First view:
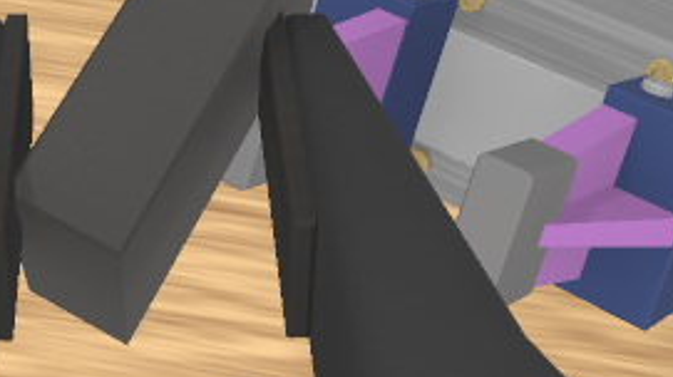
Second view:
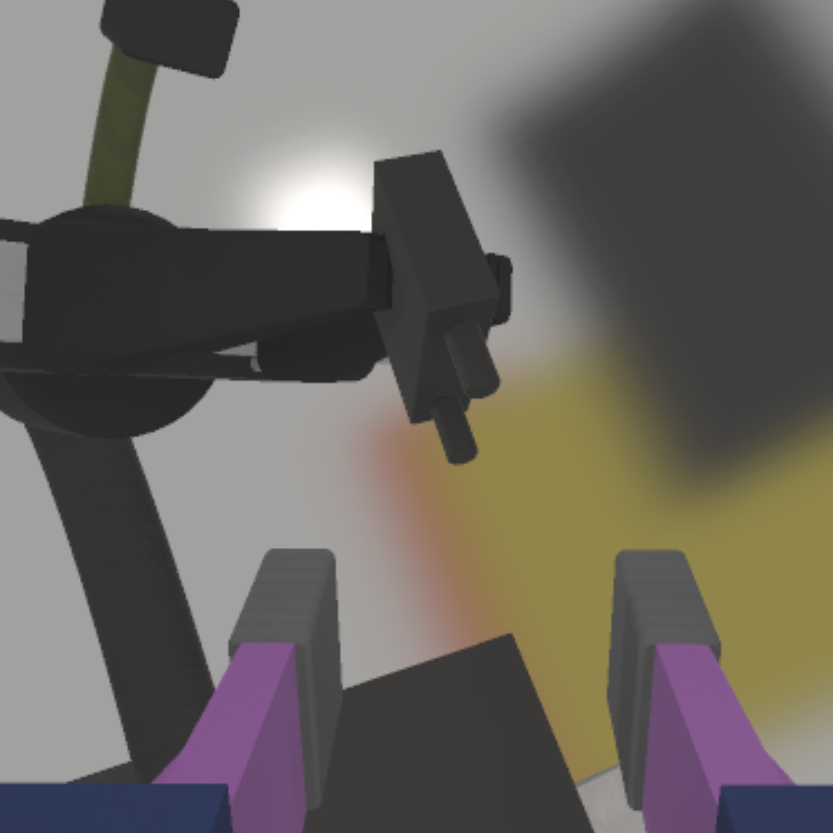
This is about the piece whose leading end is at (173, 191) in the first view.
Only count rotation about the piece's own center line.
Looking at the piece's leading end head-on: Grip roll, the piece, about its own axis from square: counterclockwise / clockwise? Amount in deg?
30 deg counterclockwise
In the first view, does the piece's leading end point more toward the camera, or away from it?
away
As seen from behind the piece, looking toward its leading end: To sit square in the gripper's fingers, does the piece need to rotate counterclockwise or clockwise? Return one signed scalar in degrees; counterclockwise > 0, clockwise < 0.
30
